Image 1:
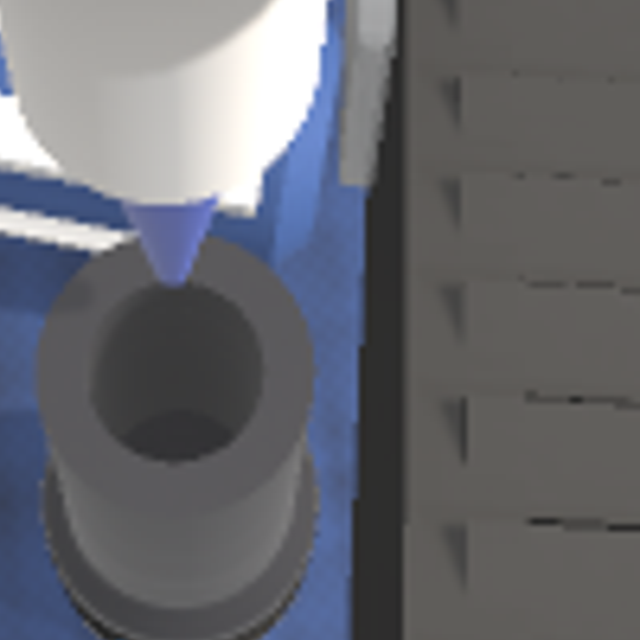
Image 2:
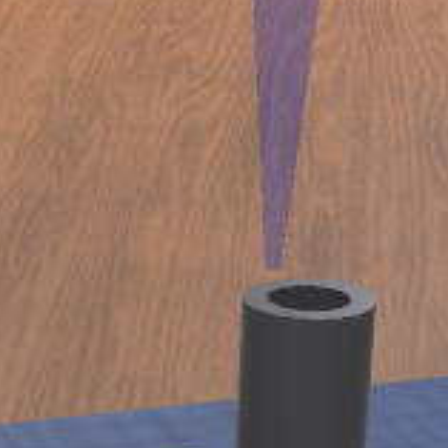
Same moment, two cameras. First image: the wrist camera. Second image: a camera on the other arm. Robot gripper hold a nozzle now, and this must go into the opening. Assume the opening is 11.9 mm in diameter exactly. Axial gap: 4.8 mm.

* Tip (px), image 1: (172, 270)
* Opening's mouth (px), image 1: (175, 370)
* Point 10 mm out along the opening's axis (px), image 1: (173, 339)
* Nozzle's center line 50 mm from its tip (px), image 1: (163, 38)
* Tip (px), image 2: (272, 267)
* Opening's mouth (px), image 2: (309, 298)
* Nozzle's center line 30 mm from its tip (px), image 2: (283, 47)
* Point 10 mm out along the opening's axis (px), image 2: (313, 228)
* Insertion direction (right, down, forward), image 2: [-0.01, 0.90, 0.45]
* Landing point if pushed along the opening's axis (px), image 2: (270, 300)
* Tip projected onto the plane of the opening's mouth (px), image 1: (172, 286)
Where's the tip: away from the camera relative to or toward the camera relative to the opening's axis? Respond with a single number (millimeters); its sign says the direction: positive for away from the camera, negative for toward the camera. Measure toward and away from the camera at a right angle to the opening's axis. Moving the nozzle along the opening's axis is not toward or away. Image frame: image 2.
-2
